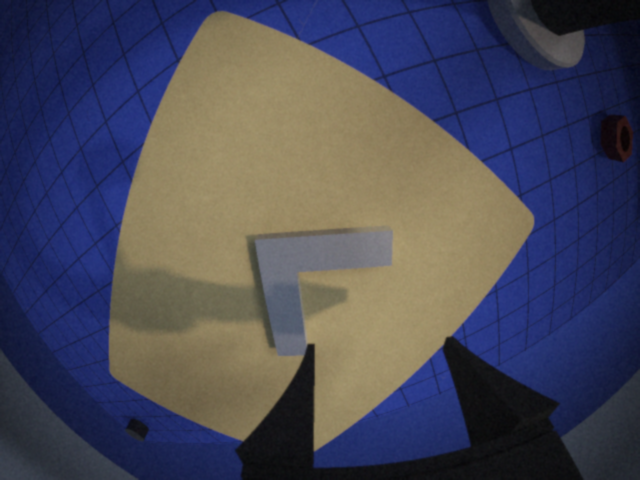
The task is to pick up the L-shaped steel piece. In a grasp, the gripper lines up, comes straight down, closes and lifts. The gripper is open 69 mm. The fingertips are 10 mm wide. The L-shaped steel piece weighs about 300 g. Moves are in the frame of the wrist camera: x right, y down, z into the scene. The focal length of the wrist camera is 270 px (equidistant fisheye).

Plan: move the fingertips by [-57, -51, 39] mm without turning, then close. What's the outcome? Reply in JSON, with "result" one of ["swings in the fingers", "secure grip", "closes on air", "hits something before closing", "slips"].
{"result": "hits something before closing"}

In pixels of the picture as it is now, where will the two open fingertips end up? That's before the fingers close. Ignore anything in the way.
[227, 245] and [335, 246]

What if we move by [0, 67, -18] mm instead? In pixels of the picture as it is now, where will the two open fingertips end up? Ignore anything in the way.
[315, 466] and [436, 454]

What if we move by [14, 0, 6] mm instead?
[341, 344] and [460, 336]
